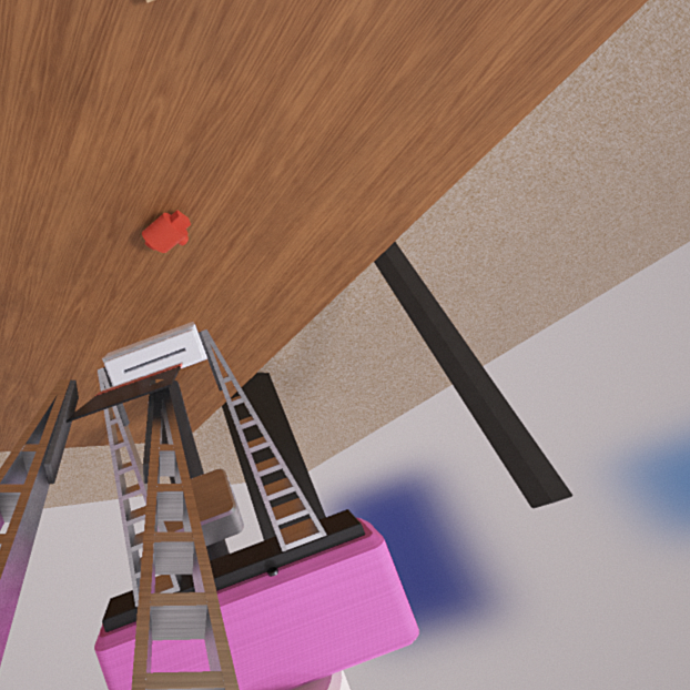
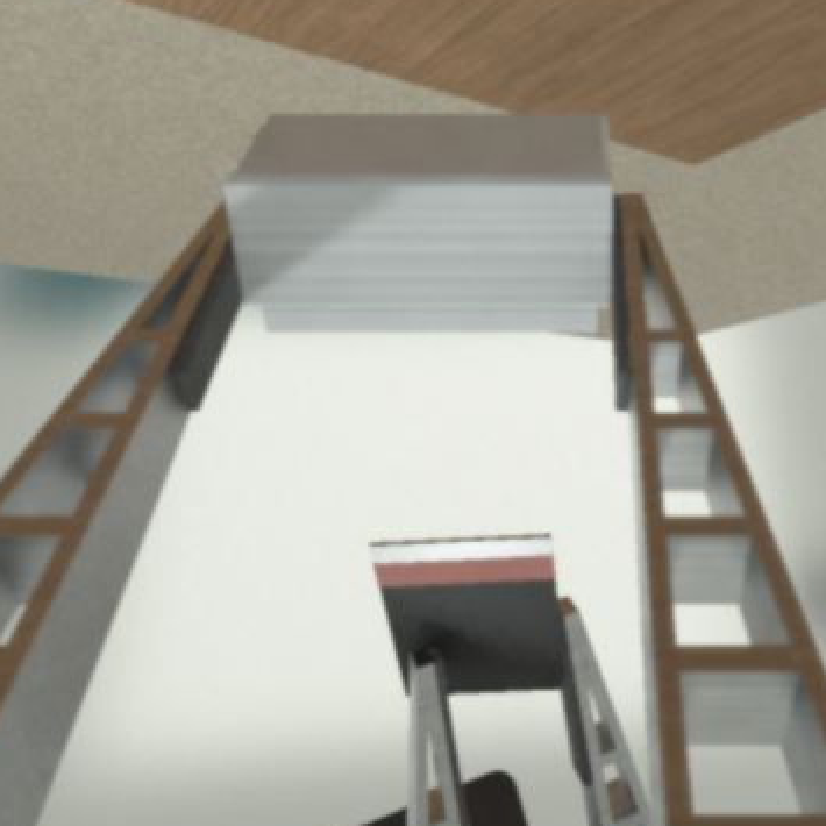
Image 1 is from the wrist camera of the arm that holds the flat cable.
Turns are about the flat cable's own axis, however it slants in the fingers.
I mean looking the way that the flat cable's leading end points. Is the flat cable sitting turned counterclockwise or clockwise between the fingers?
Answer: counterclockwise
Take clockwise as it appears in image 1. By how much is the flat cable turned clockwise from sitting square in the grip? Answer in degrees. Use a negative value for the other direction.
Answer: -20.4
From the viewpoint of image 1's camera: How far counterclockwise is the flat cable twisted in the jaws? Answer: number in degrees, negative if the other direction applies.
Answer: 20.4
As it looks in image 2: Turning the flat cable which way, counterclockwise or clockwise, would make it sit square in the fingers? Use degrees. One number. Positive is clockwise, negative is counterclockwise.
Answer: -20.4
